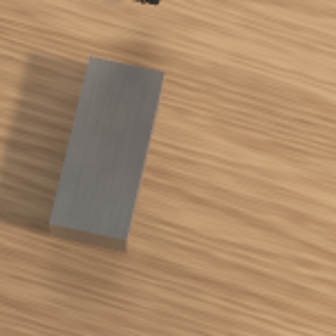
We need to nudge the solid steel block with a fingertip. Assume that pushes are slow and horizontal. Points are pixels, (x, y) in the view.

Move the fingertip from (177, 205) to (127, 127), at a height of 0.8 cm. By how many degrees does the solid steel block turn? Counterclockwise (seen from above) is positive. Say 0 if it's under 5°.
20
